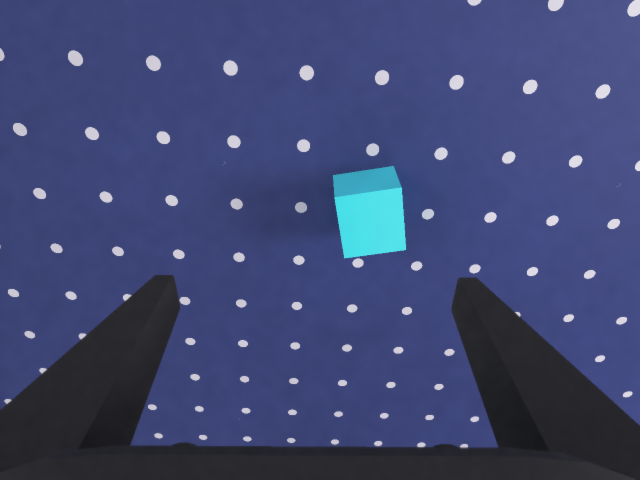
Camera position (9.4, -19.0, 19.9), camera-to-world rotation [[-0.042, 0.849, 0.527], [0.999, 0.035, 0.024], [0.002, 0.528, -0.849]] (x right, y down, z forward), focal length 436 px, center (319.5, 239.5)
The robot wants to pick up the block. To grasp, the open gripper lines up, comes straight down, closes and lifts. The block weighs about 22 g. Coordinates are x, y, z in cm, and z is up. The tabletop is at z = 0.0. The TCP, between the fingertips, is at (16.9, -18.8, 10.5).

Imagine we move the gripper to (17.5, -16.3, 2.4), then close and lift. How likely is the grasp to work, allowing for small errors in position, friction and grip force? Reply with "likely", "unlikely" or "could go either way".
unlikely
